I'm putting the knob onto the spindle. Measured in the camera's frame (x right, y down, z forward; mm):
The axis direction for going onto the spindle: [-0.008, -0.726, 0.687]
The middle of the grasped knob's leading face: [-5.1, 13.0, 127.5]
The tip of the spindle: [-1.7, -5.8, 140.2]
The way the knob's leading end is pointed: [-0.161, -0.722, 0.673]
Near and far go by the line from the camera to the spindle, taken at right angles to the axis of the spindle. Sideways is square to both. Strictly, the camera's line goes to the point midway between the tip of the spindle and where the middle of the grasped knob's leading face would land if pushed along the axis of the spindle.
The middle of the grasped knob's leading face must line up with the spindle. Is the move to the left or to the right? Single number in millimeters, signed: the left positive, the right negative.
-3.5
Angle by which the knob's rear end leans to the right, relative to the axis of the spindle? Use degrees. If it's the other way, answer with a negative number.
9
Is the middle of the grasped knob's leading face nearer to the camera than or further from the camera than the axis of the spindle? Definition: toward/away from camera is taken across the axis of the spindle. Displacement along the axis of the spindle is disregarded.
further
